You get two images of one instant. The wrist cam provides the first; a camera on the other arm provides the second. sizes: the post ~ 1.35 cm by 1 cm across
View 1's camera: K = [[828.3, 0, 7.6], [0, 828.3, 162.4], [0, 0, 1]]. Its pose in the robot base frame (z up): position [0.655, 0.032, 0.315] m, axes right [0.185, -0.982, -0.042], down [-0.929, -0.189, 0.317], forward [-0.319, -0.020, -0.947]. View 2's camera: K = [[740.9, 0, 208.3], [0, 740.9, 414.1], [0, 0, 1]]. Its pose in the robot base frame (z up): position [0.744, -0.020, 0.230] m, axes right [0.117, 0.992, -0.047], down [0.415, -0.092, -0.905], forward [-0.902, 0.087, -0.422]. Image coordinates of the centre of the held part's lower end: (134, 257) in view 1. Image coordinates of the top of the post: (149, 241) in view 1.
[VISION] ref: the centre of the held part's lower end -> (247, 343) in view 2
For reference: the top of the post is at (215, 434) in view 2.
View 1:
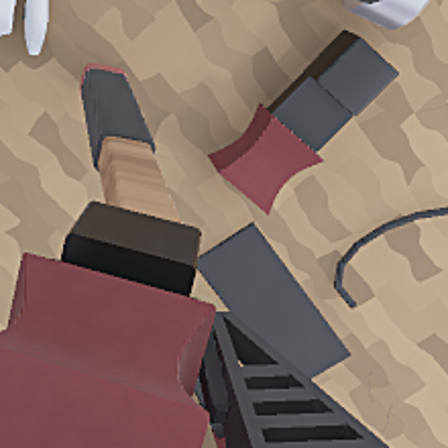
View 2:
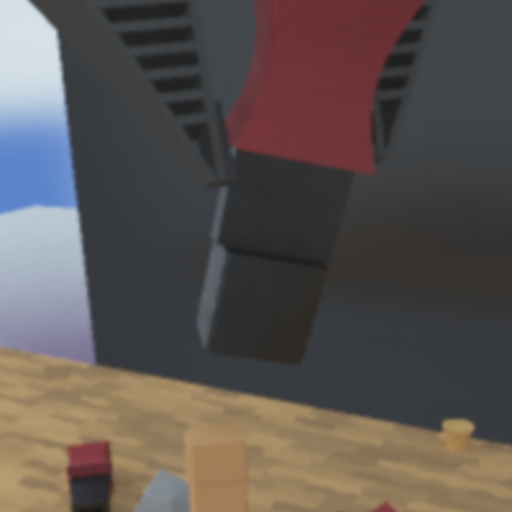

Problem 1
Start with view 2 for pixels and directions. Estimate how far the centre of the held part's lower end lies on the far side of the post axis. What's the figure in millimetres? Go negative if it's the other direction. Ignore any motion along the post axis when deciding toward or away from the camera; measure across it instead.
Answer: -5.1
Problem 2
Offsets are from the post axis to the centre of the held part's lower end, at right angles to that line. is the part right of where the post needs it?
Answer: yes
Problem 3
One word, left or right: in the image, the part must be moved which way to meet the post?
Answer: left
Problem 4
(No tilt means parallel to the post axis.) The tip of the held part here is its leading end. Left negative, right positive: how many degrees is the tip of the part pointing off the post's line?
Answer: -14°
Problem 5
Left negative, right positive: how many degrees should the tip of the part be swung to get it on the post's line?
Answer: 14°
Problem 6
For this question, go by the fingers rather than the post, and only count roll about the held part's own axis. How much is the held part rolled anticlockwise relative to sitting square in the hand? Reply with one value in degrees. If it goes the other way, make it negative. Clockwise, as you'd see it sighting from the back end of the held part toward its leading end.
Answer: -14
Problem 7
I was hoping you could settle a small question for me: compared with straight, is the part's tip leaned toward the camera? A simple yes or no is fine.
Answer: No
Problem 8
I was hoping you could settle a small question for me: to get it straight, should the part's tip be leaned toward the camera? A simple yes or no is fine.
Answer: Yes
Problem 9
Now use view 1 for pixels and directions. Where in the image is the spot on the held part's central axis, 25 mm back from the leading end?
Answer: (115, 309)
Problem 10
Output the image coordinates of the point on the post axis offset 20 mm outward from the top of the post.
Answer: (162, 284)
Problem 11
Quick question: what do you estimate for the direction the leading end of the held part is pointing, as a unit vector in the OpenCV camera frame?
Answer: [0.26, -0.21, 0.94]
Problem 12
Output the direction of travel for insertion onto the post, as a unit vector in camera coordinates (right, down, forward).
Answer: [0.04, -0.32, 0.95]
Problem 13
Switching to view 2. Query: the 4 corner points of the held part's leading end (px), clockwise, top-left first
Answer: (195, 322), (285, 335), (303, 366), (205, 353)
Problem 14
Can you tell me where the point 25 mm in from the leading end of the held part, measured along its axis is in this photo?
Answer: (274, 229)
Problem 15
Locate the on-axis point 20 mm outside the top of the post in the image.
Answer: (211, 354)
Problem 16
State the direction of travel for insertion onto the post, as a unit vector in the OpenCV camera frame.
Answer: [0.05, 0.91, 0.42]
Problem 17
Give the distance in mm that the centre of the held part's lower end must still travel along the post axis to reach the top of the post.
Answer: 23.9 mm
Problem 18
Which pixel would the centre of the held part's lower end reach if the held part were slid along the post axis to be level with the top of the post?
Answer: (250, 442)
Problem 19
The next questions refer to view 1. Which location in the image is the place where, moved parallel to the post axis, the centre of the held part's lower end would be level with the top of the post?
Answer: (122, 209)
